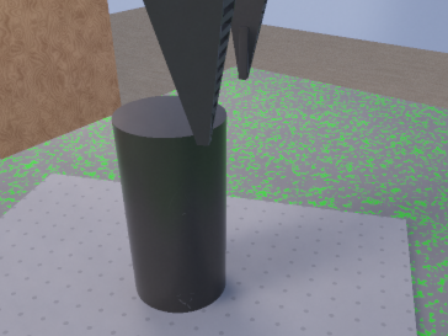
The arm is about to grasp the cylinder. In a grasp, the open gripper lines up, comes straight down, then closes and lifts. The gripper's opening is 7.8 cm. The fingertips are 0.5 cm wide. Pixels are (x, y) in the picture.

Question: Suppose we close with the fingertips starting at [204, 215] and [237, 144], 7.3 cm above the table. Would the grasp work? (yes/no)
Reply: no
